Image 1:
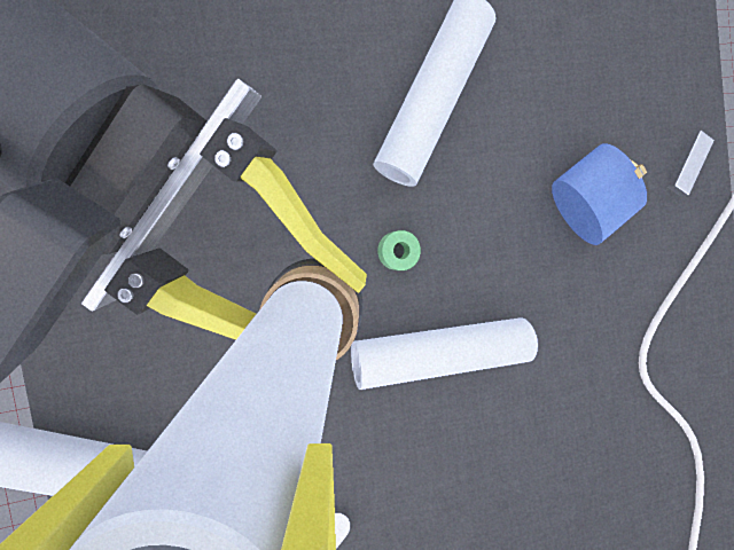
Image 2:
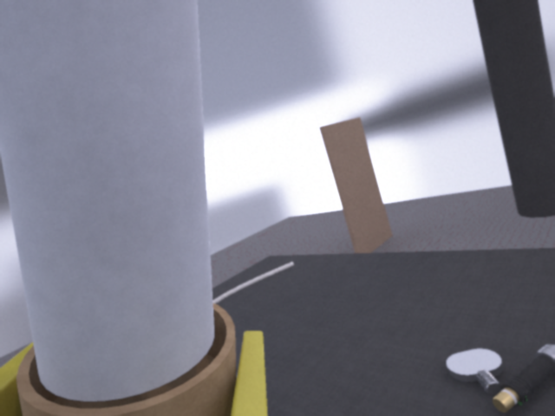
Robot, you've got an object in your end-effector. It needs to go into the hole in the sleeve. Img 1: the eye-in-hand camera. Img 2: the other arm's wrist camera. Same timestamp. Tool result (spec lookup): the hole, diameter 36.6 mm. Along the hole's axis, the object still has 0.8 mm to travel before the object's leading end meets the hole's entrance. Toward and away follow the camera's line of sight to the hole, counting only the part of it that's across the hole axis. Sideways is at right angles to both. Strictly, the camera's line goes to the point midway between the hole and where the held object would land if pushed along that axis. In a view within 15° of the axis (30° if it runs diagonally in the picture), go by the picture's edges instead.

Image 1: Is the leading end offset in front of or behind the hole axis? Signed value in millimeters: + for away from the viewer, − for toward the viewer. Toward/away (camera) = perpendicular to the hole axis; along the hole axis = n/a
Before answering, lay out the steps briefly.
Image 1: leading end at (303, 319), hole at (308, 321)
Image 2: leading end at (134, 341), hole at (137, 338)
Let g be the gap along the axis, d the offset away from image 1's camera, and s the offset to the right in image 1
s ≈ -2.2 mm
In image 1 it looks 0.1 mm out along the axis: 0.35 g + 0.94 d + 0.02 s = 0.1
In image 2 it looks -0.4 mm out along the axis: 0.86 g - 0.1 d + 0.51 s = -0.4
Solving: g = 0.8 mm, d = -0.2 mm
So: -0.2
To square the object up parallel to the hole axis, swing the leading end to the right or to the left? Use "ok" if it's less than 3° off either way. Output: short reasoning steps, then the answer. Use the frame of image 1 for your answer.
Leading end at (303, 319)
50 mm back along its center line: (279, 372)
If it were straight, that would be at (276, 372)
The difference has a component of 2.5 px to the right
At about 3.4 px/mm, that's 2.5 / 3.4 = 0.7 mm
Its back end leans asin(0.7 / 50) = 1° that way, so its leading end points to the left
So: ok
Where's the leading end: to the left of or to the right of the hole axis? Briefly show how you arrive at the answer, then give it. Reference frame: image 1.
Leading end at (303, 319), hole at (308, 321)
Gap along the axis ≈ 0.8 mm
Pushed straight in, it lands at (303, 318)
Its miss has a component of 5.4 px to the left
Scale that way ≈ 2.48 px/mm
Offset = 5.4 / 2.48 = 2.2 mm
So: Left
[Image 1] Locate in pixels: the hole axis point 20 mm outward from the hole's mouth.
(300, 339)
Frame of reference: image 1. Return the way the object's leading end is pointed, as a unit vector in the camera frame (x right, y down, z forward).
[0.01, -0.22, 0.98]
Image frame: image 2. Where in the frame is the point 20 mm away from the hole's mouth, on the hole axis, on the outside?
(128, 246)
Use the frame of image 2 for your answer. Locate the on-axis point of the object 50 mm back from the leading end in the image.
(106, 76)
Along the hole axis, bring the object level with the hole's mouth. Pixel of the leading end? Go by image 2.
(134, 345)
